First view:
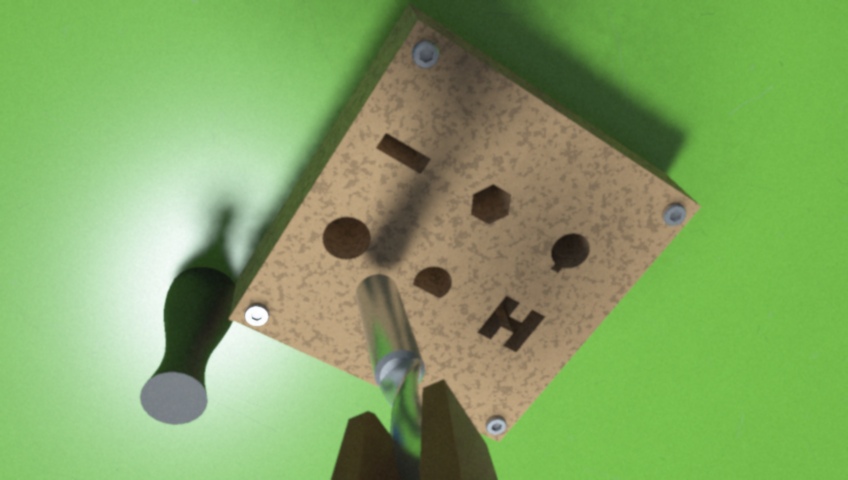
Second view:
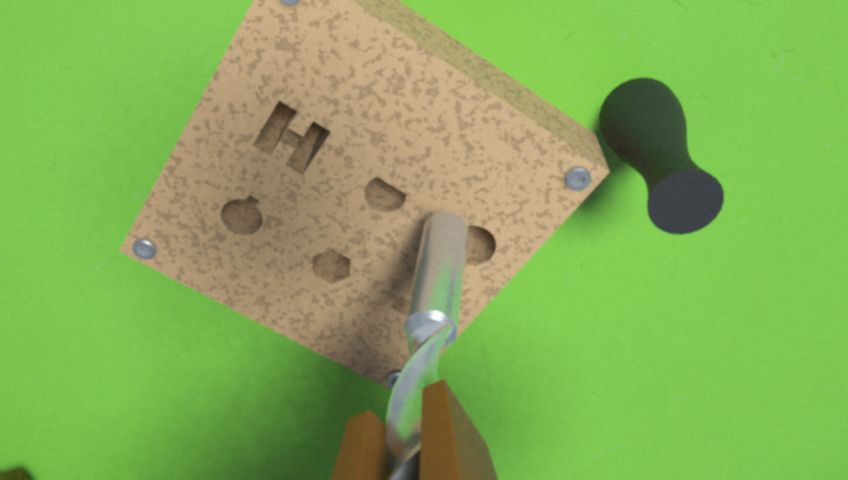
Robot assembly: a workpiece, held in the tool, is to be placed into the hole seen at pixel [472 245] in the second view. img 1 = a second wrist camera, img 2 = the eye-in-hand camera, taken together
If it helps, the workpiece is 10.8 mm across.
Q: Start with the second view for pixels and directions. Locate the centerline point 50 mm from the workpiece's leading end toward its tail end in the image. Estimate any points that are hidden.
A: (422, 381)
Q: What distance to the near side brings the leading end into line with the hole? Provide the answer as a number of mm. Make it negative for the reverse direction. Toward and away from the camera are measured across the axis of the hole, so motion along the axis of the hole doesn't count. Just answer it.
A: -11
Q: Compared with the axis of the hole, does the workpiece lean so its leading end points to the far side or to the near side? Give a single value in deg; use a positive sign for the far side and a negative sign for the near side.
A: -3
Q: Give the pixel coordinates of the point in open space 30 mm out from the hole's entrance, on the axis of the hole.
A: (475, 319)
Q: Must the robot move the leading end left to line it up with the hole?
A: No
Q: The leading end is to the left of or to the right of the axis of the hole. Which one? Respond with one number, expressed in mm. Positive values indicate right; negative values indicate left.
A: -6
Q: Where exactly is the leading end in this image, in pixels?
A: (446, 228)
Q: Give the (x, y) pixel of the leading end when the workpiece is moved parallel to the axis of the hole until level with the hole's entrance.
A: (446, 209)
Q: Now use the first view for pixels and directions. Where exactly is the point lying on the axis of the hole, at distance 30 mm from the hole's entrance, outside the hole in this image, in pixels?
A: (349, 300)
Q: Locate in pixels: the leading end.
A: (376, 291)
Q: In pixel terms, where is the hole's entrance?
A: (346, 238)
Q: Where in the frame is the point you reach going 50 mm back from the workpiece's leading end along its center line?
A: (411, 412)
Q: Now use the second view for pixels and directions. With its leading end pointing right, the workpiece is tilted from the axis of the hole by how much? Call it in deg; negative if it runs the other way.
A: 5
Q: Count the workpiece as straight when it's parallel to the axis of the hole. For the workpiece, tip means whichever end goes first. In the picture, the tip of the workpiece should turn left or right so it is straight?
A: left
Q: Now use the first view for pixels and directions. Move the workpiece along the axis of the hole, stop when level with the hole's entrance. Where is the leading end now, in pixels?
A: (374, 273)
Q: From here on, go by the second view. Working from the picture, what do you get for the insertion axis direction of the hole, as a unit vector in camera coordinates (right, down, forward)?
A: [0.04, -0.53, 0.85]
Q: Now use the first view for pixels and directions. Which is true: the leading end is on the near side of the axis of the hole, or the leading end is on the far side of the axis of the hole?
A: Far side
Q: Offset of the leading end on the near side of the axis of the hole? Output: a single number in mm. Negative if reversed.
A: -11
